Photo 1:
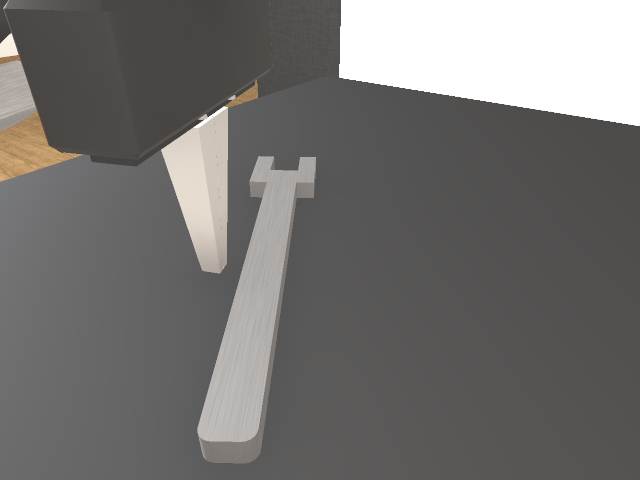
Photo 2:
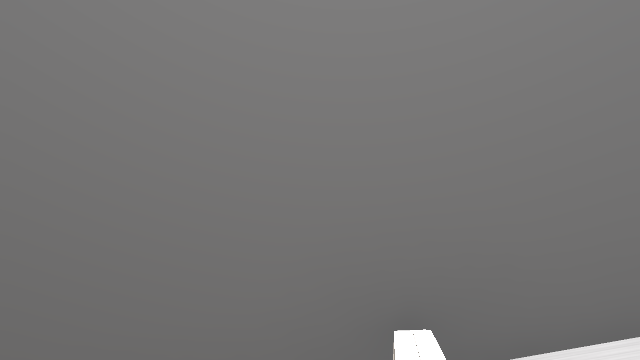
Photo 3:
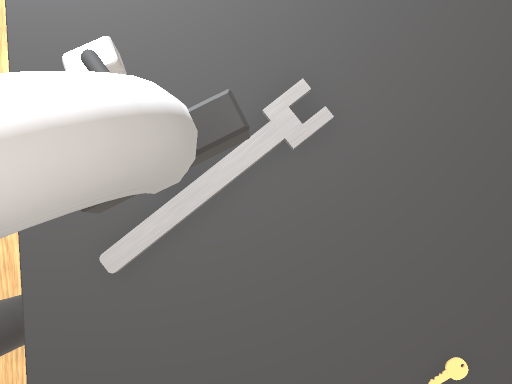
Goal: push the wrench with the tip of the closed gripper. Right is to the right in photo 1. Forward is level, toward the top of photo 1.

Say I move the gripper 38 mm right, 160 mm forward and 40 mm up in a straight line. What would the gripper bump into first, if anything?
Nothing
